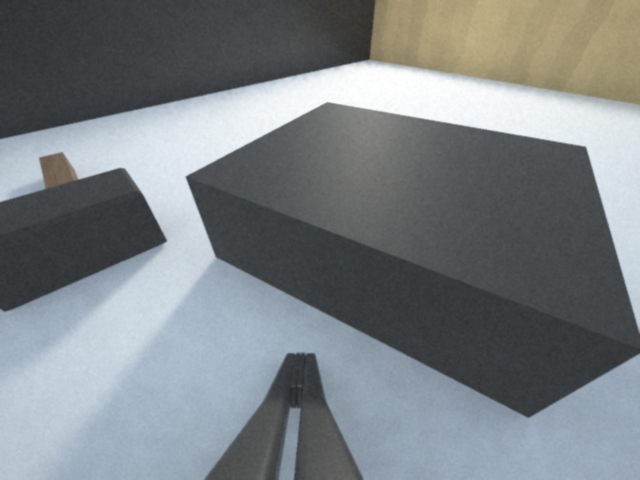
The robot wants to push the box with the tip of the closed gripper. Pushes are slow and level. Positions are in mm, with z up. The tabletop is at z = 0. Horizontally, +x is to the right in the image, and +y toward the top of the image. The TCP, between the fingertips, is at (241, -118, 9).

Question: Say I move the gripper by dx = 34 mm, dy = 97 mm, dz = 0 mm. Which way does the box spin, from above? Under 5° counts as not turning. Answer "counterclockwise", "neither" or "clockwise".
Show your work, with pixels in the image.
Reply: The push goes from (301, 361) to (349, 240).
In the image, it goes mostly up.
The center of mass is at (392, 204). Projected to the push's height, it's at (386, 231).
The push's line passes left of the center of mass.
Pushing up, left of the center of mass, turns it clockwise.
Answer: clockwise
